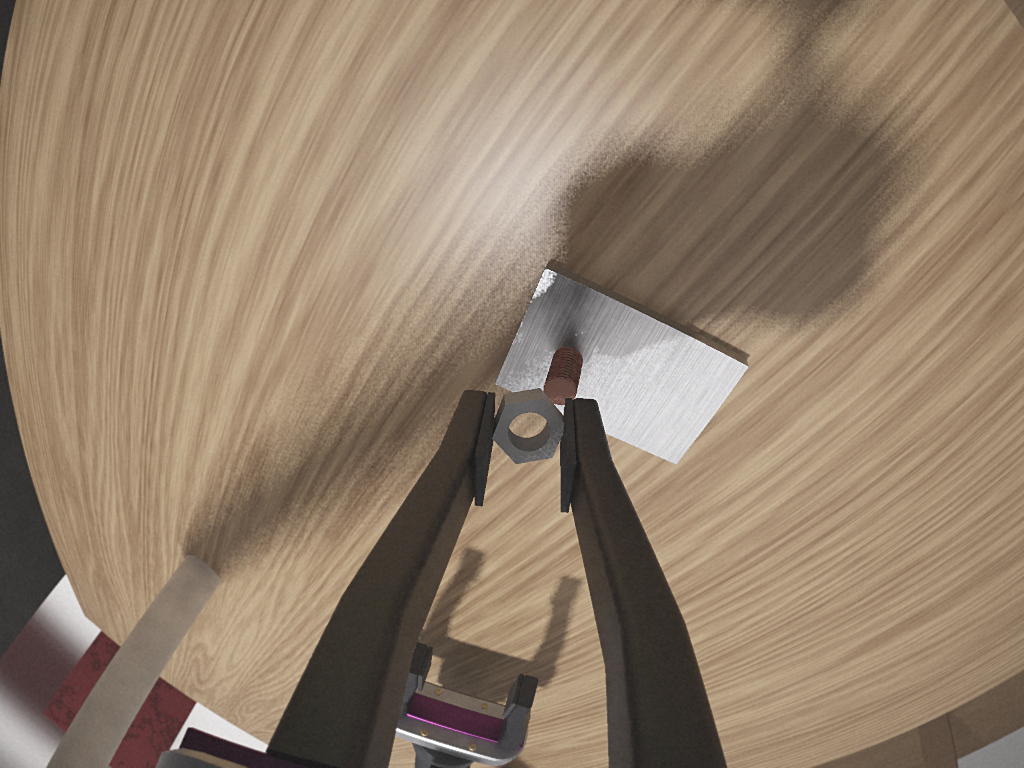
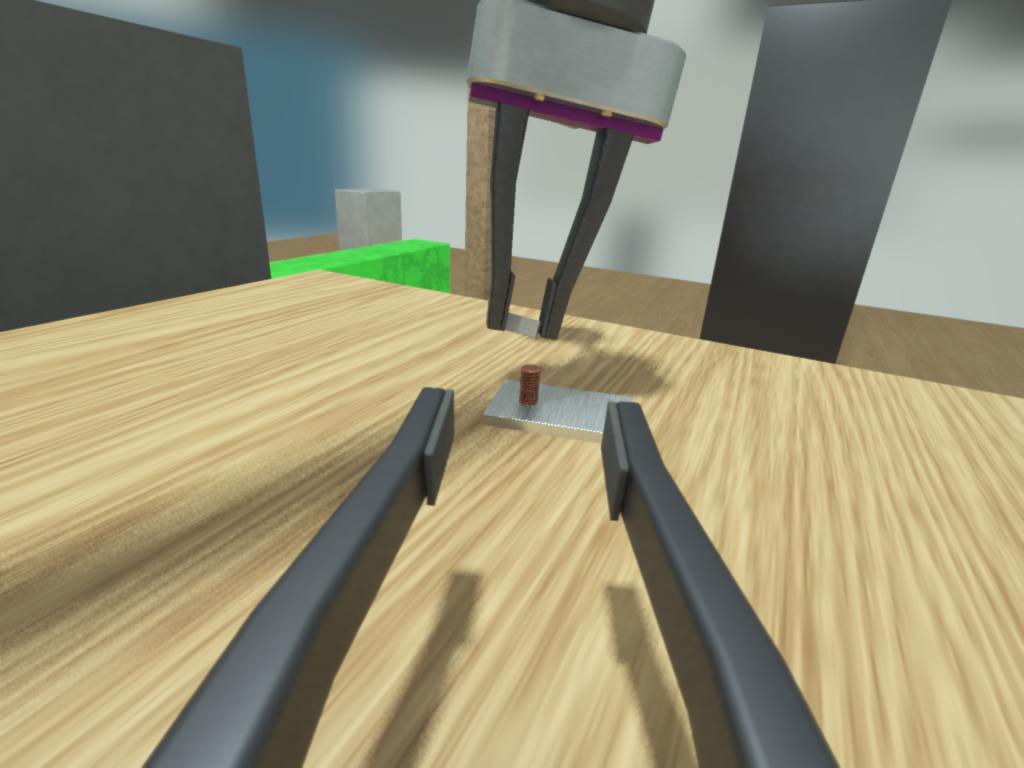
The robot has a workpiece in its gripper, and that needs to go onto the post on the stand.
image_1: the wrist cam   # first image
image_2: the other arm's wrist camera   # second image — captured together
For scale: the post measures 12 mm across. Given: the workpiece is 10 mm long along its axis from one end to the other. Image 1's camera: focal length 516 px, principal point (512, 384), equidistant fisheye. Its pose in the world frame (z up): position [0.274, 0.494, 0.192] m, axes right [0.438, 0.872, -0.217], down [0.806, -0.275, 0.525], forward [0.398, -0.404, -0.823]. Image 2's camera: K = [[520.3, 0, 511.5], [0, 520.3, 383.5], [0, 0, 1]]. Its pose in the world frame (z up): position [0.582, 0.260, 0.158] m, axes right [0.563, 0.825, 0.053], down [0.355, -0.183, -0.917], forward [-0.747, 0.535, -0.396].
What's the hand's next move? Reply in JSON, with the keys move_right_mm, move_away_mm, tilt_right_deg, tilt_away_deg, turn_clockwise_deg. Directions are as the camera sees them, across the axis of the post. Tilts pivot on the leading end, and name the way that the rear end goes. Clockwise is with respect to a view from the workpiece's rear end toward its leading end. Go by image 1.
{"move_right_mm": 7.7, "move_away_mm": 0.3, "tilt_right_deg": -11, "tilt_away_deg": 17, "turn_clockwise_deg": 0}
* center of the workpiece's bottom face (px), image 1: (526, 419)
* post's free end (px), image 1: (559, 391)
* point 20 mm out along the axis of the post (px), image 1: (550, 426)
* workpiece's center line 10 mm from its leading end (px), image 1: (529, 432)
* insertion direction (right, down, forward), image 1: [0.22, -0.52, 0.82]
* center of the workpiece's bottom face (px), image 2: (520, 334)
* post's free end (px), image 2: (530, 367)
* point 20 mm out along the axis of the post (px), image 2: (533, 335)
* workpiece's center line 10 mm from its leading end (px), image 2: (524, 317)
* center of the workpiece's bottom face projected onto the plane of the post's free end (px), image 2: (517, 366)
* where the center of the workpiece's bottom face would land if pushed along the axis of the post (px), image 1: (538, 384)
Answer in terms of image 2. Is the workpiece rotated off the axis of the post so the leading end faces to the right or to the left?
left
